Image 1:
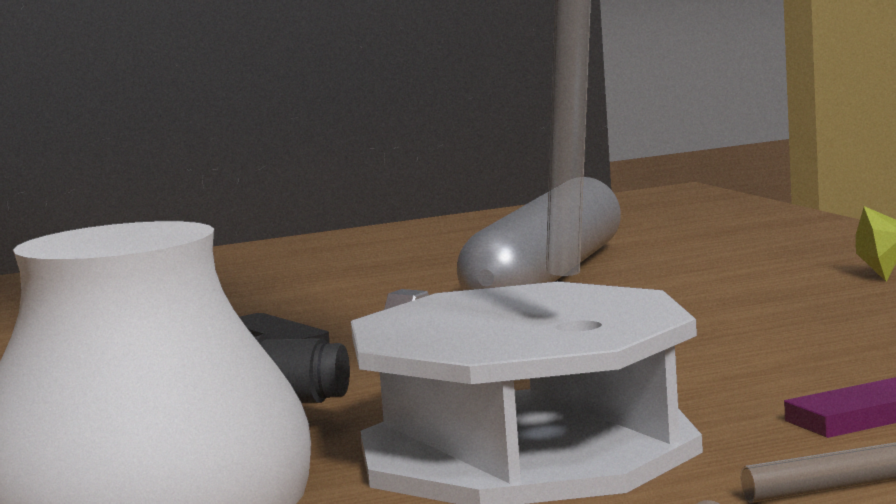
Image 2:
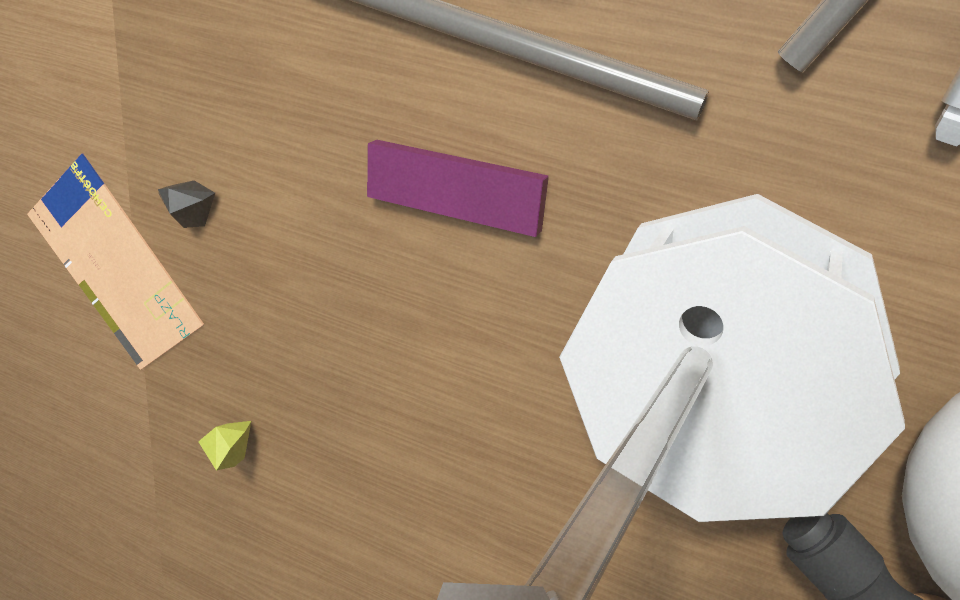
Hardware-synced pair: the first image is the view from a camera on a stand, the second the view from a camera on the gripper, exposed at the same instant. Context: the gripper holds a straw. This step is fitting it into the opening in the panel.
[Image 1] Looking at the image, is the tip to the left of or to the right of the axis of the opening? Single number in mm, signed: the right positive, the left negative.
-3.1
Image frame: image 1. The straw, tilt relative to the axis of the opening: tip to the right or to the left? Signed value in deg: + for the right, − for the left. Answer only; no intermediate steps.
-5.6
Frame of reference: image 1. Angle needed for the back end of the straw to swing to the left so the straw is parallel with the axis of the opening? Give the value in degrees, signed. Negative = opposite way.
5.6
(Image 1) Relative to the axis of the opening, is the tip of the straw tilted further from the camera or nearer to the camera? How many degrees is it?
Further, 5.6°
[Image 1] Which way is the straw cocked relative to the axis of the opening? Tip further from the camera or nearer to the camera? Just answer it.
Further
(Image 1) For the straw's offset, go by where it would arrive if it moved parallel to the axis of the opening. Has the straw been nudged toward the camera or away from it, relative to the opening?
Away from it
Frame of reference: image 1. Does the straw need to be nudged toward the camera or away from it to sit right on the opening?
Toward it
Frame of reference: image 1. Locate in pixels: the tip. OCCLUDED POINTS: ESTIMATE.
(562, 270)
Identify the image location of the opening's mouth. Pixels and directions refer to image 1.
(578, 326)
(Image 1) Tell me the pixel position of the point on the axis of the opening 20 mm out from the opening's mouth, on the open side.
(573, 246)
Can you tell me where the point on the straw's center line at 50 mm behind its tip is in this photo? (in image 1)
(570, 70)
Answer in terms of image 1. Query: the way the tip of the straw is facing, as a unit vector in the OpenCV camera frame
[-0.02, 0.96, 0.28]
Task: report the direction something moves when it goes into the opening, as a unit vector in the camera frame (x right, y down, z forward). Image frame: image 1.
[0.08, 0.98, 0.18]
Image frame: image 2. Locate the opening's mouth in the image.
(700, 326)
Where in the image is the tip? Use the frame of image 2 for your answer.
(695, 362)
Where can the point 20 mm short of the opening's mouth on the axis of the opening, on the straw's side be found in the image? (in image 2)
(686, 360)
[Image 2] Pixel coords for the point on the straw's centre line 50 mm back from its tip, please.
(645, 445)
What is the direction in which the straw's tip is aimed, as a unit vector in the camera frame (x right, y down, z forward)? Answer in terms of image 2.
[0.43, -0.25, 0.87]
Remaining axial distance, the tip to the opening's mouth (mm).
13.6 mm
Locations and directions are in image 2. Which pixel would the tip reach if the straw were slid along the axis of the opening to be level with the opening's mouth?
(704, 339)
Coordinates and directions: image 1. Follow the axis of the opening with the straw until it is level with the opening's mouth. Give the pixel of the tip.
(566, 324)
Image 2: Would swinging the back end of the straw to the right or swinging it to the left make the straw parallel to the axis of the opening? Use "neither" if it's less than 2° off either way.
Right
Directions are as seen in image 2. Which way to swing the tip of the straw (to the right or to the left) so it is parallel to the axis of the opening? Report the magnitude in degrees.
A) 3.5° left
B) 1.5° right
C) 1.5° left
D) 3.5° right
A
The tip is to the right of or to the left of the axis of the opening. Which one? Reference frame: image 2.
Right
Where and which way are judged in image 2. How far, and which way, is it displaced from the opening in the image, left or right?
2.1 mm right
